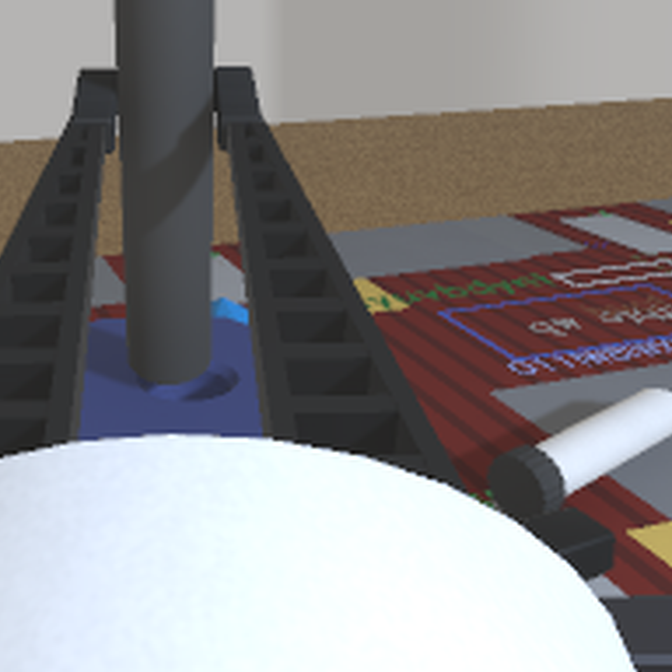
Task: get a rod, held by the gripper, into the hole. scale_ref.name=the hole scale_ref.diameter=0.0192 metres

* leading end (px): (169, 361)
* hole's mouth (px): (187, 378)
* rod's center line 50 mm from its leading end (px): (166, 170)
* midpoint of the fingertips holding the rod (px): (165, 82)
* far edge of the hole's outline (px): (187, 361)
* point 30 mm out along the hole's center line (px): (186, 248)
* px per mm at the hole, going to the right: 4.4
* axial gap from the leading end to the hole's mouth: 0.39 cm
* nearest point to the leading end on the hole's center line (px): (187, 361)
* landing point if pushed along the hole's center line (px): (169, 378)

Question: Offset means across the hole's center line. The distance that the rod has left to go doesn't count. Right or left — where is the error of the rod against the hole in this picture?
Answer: Left

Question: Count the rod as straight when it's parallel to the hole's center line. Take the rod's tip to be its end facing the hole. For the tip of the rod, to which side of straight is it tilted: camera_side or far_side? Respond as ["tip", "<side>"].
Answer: ["tip", "far_side"]
